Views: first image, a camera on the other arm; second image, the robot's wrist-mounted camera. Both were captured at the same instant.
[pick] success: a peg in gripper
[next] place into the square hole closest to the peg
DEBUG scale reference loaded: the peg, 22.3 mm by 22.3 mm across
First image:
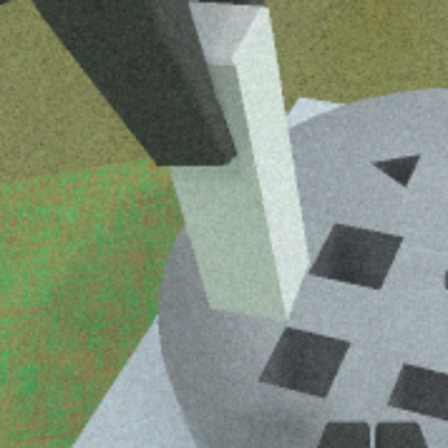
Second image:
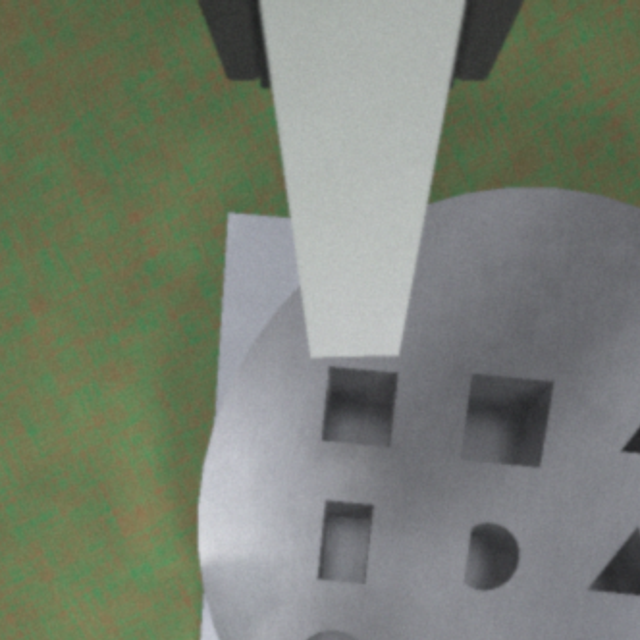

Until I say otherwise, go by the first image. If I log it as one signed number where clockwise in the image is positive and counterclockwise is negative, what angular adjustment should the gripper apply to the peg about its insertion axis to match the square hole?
6°
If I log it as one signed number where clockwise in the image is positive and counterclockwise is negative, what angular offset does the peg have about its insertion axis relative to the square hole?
-6°
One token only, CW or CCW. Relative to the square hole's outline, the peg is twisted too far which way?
CCW
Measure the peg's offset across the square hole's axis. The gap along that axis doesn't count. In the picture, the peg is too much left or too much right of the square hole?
Too much left
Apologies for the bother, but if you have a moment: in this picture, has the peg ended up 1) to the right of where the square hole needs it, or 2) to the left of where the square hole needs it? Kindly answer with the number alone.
2
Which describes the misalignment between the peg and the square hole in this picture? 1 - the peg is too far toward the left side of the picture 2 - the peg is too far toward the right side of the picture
1
